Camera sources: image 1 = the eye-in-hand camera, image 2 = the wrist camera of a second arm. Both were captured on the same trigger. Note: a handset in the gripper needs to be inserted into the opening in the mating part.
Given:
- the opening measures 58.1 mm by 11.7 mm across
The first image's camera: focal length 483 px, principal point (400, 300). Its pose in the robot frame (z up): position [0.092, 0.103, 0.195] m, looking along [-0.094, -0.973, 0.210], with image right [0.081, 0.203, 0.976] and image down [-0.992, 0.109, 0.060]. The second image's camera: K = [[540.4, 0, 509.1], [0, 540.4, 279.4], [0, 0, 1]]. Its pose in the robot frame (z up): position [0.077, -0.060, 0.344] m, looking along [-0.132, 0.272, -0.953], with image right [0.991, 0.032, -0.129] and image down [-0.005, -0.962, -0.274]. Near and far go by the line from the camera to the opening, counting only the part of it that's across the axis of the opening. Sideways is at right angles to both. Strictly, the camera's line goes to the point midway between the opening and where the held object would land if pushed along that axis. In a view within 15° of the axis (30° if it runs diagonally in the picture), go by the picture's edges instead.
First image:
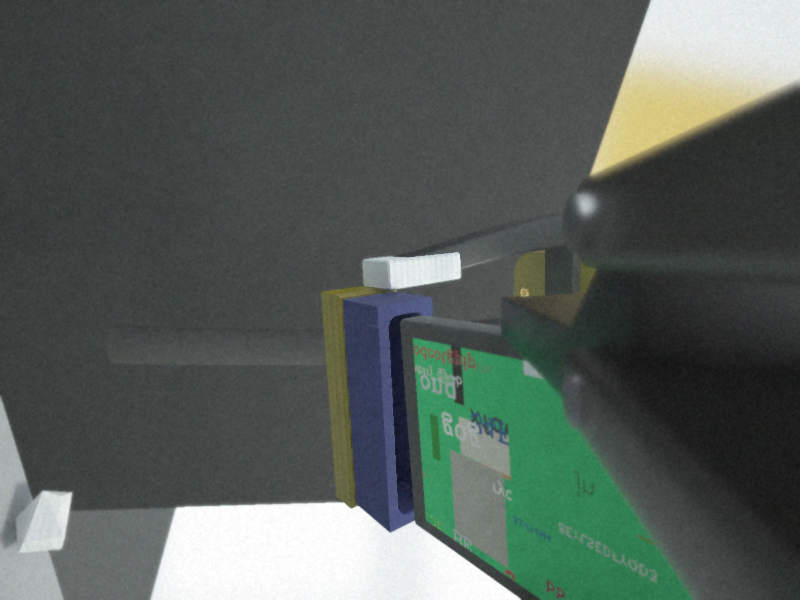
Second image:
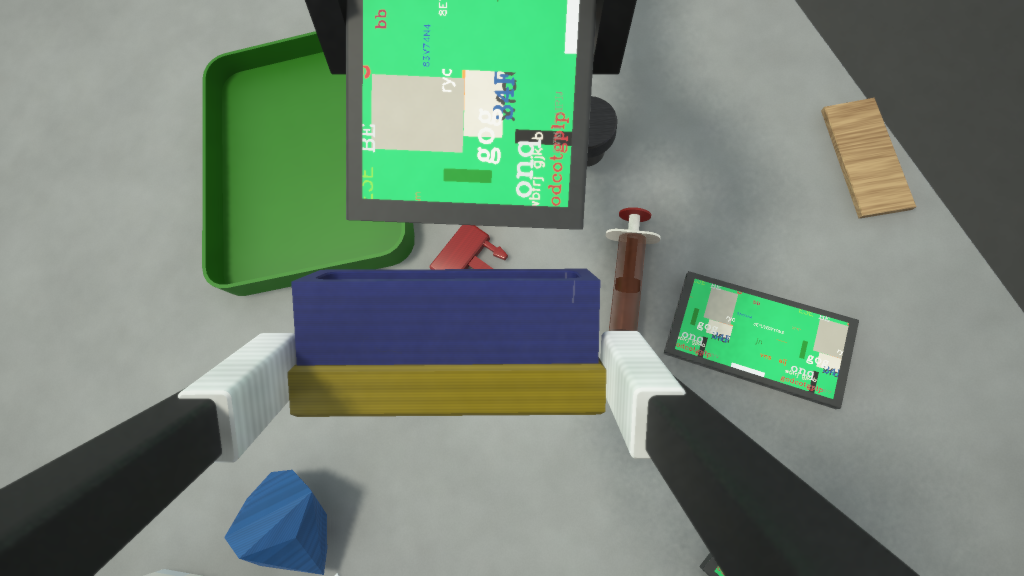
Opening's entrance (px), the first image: (411, 415)
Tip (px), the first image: (419, 421)
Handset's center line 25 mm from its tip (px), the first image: (491, 452)
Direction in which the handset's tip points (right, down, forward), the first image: [-0.58, -0.06, 0.81]
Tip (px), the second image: (466, 224)
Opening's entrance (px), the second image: (450, 274)
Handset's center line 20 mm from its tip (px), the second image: (468, 136)
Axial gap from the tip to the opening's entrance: 11 mm
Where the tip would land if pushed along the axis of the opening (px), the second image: (466, 271)
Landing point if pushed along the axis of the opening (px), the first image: (394, 409)
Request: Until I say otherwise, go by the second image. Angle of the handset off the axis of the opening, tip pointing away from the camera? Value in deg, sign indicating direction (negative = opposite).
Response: -0.4
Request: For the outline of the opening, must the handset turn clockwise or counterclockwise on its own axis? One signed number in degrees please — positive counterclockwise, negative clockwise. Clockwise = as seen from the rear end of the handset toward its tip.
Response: 0.0
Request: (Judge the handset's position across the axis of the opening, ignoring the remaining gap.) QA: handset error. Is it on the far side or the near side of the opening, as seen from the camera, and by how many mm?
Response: Far side, 5 mm
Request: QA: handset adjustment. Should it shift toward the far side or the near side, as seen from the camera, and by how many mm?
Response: Near side, 5 mm
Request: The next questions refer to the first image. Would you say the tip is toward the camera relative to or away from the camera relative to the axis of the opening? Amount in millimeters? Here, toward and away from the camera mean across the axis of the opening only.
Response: Toward, 6 mm
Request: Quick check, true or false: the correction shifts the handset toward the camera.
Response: False
